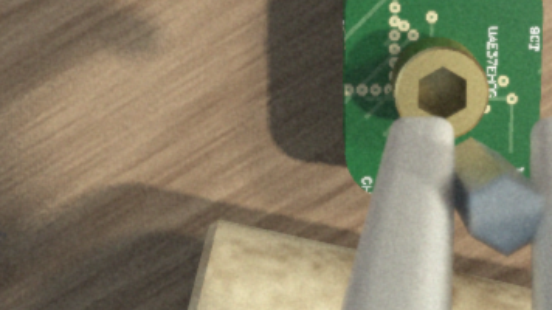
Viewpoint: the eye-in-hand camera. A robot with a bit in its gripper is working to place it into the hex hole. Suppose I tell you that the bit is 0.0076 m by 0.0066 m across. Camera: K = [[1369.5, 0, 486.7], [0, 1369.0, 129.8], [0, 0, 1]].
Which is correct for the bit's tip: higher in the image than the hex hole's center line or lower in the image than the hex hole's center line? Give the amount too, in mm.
lower, 3 mm

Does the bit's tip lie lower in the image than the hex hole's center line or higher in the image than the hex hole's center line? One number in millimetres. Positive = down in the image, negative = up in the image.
3

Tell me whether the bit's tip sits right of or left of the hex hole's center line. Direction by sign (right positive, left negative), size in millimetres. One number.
0

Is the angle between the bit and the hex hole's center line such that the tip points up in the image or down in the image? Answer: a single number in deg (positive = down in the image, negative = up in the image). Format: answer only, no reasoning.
7

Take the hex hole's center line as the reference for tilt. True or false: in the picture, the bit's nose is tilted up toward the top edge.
False

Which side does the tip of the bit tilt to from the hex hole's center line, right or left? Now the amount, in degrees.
right, 1°

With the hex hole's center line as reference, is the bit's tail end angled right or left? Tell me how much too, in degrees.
left, 1°

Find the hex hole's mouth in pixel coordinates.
[442, 93]

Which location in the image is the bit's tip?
[470, 169]

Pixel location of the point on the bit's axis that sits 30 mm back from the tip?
[497, 202]

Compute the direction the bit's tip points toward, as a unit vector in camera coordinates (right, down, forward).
[-0.10, -0.07, 0.99]

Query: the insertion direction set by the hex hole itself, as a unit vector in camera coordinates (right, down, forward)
[-0.12, -0.20, 0.97]

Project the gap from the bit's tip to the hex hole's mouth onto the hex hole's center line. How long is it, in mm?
Can't tell exactly when looking along the axis: roughly 31 to 51 mm. A look from the side would help.

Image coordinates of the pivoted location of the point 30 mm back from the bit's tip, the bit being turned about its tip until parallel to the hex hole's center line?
[505, 241]

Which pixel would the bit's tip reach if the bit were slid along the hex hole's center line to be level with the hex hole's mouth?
[443, 114]
